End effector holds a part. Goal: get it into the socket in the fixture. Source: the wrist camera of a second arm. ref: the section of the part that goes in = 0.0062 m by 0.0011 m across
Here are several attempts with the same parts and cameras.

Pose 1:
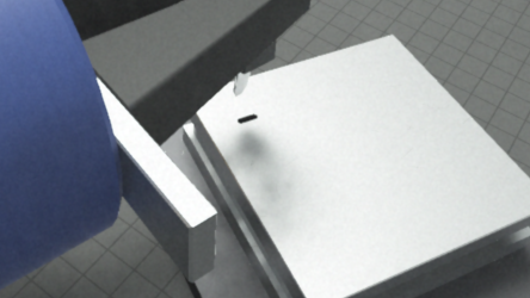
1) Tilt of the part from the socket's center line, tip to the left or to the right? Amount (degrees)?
3° left
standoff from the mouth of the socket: 0.0108 m

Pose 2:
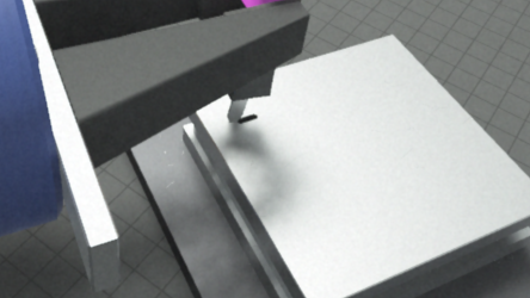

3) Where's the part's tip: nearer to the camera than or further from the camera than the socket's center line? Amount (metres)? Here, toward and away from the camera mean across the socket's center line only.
0.0027 m nearer

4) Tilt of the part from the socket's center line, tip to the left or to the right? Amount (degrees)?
7° left

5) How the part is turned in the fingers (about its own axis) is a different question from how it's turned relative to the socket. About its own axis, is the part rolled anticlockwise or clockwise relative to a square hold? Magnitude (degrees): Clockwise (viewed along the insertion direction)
2° clockwise
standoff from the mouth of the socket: 0.0004 m
